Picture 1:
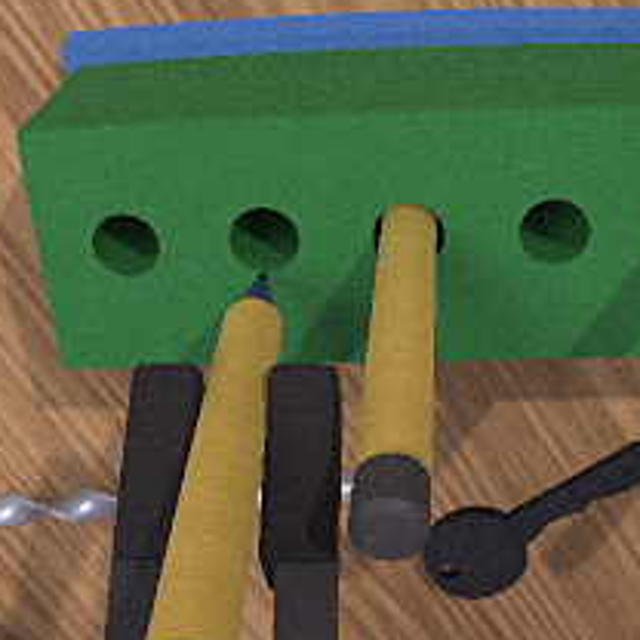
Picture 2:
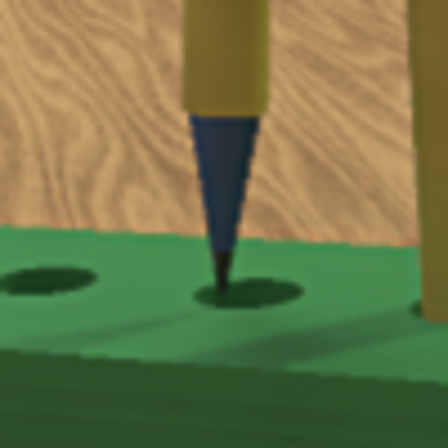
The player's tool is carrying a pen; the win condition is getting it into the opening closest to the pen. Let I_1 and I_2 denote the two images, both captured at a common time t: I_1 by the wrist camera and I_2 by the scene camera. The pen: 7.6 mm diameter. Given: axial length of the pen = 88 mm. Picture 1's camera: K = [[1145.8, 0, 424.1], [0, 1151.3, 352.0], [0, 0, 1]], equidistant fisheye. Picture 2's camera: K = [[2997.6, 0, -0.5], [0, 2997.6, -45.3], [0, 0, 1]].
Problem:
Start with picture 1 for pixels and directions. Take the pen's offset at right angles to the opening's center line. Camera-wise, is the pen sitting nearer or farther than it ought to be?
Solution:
farther

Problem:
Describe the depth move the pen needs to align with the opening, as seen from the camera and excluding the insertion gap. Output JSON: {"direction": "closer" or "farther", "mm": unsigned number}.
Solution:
{"direction": "closer", "mm": 4.5}

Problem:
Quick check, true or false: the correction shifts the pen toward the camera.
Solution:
True

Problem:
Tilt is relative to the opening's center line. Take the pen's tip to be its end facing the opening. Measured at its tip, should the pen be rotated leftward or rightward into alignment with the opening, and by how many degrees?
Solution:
Rightward, 2°

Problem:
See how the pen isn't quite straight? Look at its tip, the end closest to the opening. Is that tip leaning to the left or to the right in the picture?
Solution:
Left

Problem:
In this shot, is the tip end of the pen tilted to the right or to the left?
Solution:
It's tilted to the left.

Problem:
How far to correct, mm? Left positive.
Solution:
1.3 mm

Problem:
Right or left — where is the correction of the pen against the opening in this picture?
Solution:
Left

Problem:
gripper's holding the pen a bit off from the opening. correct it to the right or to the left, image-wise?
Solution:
to the left

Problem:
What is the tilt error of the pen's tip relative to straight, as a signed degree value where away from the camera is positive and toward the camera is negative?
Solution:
+5°
